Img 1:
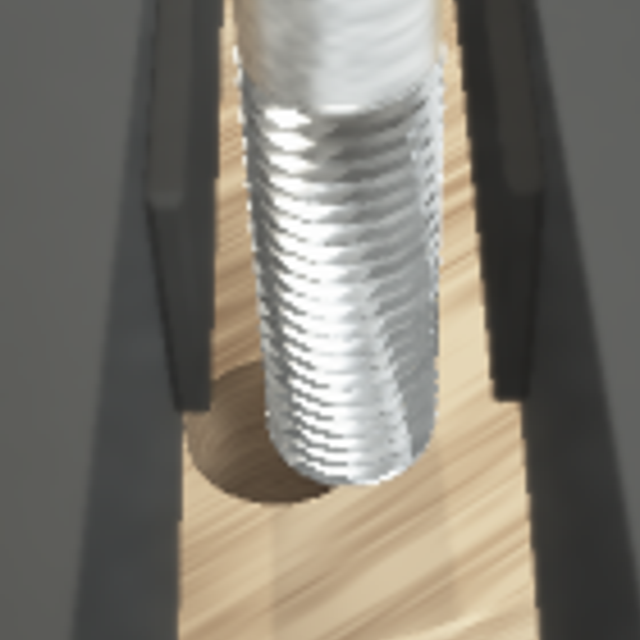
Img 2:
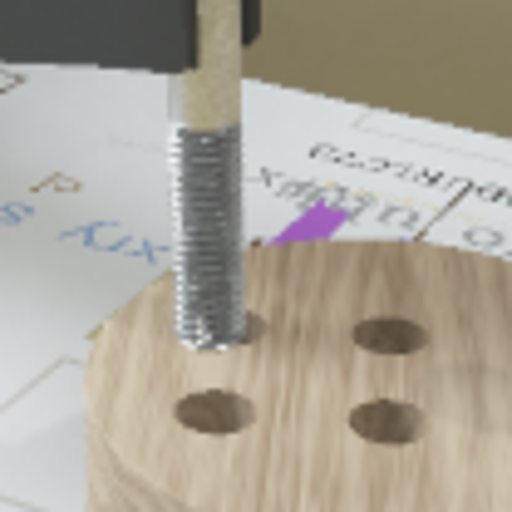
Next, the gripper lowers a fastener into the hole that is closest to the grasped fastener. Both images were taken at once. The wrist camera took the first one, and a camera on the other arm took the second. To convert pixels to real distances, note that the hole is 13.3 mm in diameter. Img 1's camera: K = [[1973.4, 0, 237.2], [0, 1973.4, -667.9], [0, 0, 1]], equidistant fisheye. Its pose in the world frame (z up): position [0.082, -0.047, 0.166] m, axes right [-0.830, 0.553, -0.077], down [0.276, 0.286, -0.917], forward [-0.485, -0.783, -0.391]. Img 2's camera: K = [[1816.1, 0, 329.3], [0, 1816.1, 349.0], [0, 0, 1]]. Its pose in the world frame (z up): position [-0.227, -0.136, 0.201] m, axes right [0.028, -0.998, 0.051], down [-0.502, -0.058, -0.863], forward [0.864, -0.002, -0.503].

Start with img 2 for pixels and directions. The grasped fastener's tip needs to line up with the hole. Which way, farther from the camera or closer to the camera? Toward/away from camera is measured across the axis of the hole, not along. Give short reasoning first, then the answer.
Img 2: lower end at (210, 335), hole at (229, 326)
Img 1: lower end at (352, 422), hole at (280, 428)
Let g be the gap along the axis, d the offset away from img 2's camera, and s the offset to the right in img 2
s ≈ -3.1 mm
In img 2 it looks -1.6 mm out along the axis: 0.87 g + 0.49 d = -1.6
In img 1 it looks 5.0 mm across the axis (right is positive): -0.84 d - 0.55 s = 5.0
Solving: g = 0.4 mm, d = -3.9 mm
Answer: farther
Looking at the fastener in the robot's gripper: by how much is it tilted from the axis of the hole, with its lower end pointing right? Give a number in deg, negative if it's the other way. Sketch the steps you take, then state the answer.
Lower end at (210, 335)
50 mm back along its center line: (203, 53)
If it were straight, that would be at (216, 54)
The difference has a component of 13.0 px left
At about 6.5 px/mm, that's 13.0 / 6.5 = 2.0 mm
Its upper end leans asin(2.0 / 50) = 2° that way, so its lower end points right
Answer: 2
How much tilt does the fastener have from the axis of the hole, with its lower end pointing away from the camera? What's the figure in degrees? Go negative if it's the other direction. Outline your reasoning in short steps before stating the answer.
If it were straight, the fastener would be seen about 60° from end-on
It's seen about 60° from end-on
Its upper end leans 60 - 60 = 0°
Answer: 0
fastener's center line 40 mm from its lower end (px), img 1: (339, 35)
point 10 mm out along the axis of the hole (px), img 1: (270, 345)
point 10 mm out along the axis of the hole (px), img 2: (230, 274)
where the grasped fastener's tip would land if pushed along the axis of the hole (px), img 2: (210, 337)
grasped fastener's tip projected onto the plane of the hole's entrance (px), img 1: (352, 425)
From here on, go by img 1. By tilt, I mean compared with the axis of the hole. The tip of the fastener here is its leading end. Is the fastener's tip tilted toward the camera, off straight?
No.
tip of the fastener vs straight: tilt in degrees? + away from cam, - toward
+2°
